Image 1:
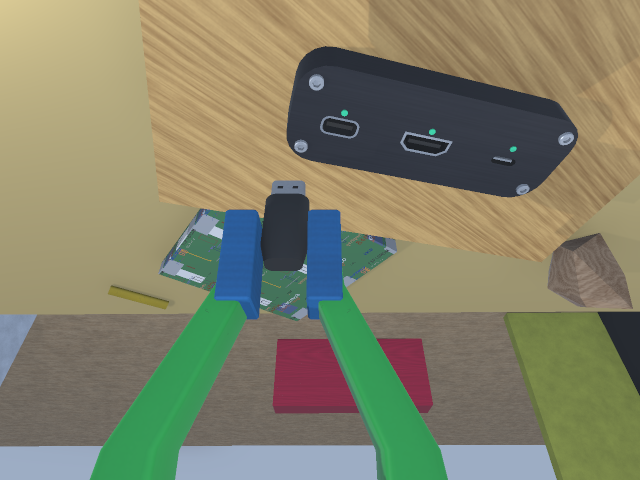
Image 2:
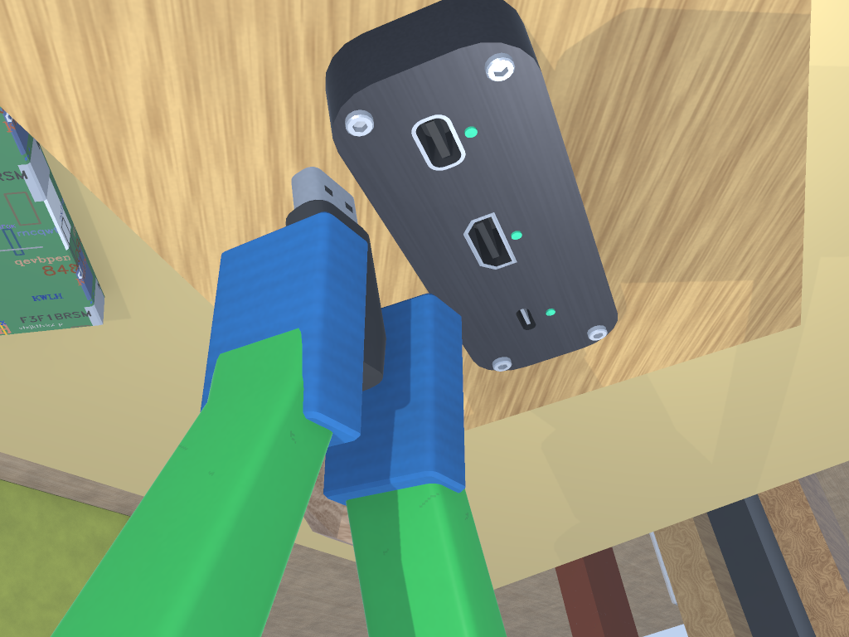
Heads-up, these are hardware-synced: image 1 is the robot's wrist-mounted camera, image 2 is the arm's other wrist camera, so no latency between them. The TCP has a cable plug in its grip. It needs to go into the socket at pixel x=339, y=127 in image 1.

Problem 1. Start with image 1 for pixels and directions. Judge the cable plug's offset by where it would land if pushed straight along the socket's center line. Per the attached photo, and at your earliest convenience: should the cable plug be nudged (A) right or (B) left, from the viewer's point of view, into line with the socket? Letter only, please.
A
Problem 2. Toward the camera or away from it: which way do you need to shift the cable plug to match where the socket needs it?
Toward
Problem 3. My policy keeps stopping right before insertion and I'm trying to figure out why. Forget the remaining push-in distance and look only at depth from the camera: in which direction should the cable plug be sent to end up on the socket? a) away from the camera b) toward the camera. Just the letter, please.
b
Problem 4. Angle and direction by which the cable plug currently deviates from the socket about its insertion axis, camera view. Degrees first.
13.4° counterclockwise
